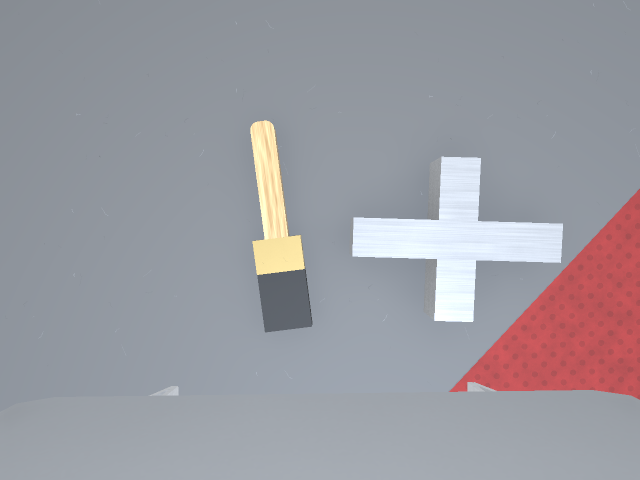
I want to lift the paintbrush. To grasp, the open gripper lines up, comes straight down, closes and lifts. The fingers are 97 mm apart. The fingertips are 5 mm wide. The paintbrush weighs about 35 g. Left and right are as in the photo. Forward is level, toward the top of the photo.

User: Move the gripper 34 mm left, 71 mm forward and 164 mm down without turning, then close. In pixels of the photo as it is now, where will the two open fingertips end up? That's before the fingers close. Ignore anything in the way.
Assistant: (216, 206) and (340, 204)

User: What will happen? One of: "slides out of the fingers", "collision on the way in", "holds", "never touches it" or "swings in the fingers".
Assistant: holds
